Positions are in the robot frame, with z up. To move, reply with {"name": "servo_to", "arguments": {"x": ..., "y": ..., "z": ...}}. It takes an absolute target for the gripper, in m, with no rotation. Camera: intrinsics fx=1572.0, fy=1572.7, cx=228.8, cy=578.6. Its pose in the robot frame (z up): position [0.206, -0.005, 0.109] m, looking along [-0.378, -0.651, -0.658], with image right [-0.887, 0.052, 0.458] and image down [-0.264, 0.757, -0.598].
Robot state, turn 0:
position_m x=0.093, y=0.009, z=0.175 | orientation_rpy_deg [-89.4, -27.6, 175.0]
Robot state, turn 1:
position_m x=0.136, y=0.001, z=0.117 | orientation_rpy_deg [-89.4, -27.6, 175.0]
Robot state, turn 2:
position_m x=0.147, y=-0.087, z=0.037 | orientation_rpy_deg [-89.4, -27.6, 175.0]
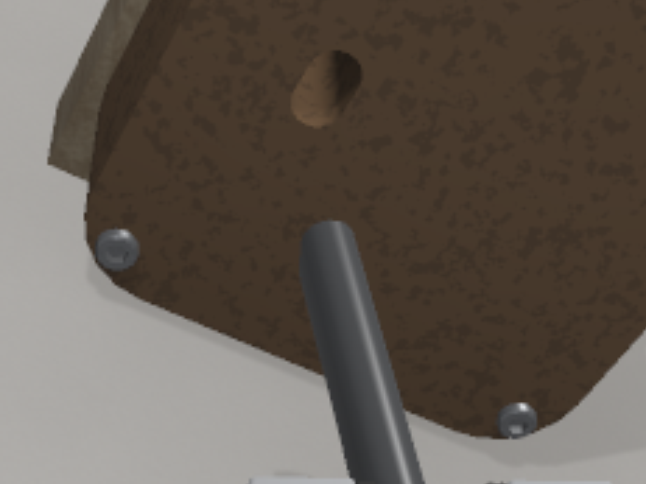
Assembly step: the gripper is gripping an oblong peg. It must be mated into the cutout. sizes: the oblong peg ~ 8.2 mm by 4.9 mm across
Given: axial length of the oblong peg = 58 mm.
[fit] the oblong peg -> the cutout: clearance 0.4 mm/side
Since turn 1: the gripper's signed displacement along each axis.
x=0.011, y=-0.088, z=-0.080

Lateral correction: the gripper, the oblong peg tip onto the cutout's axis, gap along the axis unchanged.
{"name": "servo_to", "arguments": {"x": 0.146, "y": -0.087, "z": 0.037}}
